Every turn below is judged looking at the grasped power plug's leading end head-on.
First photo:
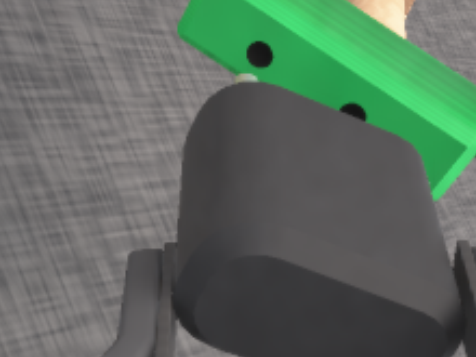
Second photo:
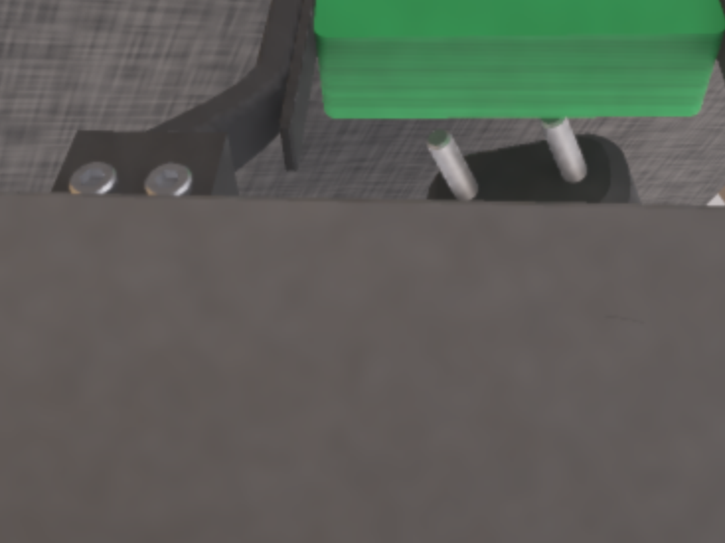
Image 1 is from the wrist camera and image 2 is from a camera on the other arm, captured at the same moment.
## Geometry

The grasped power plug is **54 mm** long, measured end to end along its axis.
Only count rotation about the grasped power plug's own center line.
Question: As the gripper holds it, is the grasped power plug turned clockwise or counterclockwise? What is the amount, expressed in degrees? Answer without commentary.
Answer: counterclockwise, 26°

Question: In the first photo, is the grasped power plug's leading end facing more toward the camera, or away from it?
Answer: away
